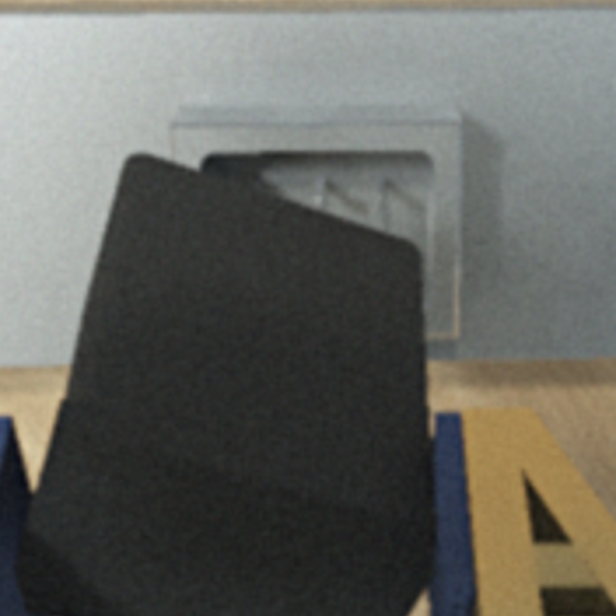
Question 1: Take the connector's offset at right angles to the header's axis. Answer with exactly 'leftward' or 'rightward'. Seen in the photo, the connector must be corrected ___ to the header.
rightward
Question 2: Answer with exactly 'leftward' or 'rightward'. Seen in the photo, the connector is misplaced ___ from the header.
leftward
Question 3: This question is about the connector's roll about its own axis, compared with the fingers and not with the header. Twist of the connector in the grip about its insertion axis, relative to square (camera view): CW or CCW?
CW
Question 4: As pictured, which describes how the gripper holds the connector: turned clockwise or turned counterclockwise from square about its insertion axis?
It's held turned clockwise from square.
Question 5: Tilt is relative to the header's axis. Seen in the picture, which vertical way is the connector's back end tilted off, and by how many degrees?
Down, 22°
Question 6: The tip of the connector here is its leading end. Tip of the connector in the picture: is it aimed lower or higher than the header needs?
higher
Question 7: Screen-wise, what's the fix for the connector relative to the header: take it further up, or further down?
Take it further down on the screen.
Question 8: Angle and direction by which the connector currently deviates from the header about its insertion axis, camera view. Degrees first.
21° clockwise
